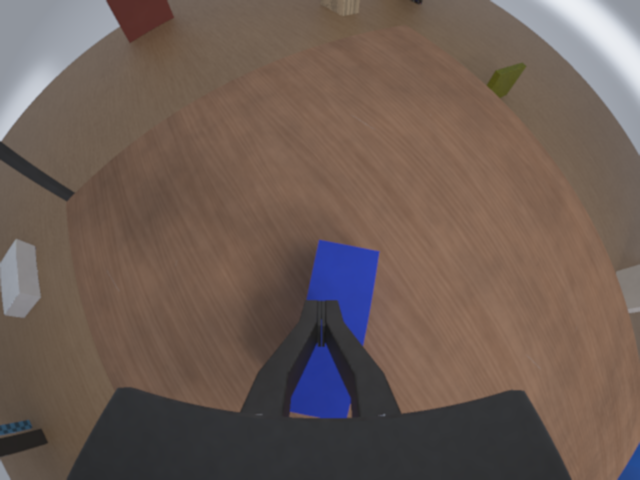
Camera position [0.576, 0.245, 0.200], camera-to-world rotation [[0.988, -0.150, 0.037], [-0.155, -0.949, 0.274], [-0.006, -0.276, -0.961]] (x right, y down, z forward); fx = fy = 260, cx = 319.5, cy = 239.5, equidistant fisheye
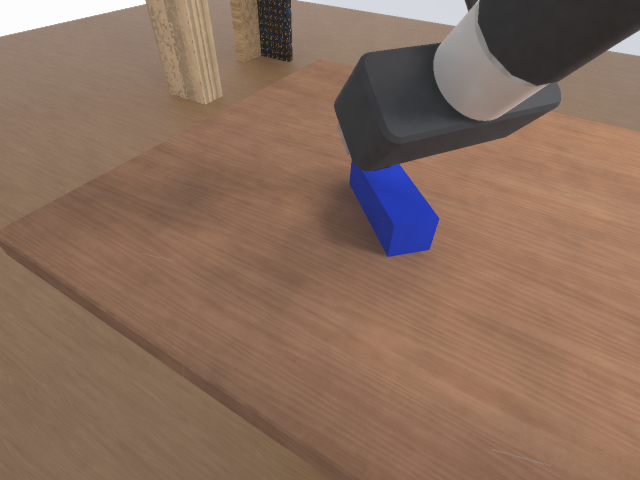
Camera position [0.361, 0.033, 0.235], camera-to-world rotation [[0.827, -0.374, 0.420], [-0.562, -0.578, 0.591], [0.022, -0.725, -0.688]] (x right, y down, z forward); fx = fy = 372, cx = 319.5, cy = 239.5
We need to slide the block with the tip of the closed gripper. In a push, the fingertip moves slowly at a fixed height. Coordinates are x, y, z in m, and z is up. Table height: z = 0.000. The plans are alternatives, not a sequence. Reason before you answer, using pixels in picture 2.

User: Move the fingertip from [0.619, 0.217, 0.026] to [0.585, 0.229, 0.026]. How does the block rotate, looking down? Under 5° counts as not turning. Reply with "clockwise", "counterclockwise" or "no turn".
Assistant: Center of mass: [388, 198]
Path: [428, 187] to [393, 192]
The line of the push goes through the center of mass.
That leaves almost no lever to turn it.
Answer: no turn

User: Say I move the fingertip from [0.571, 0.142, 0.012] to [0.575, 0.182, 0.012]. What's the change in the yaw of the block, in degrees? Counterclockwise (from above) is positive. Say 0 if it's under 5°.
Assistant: Center of mass: [388, 198]
Path: [450, 264] to [419, 234]
The line of the push goes through the center of mass.
That leaves almost no lever to turn it.
Answer: 0
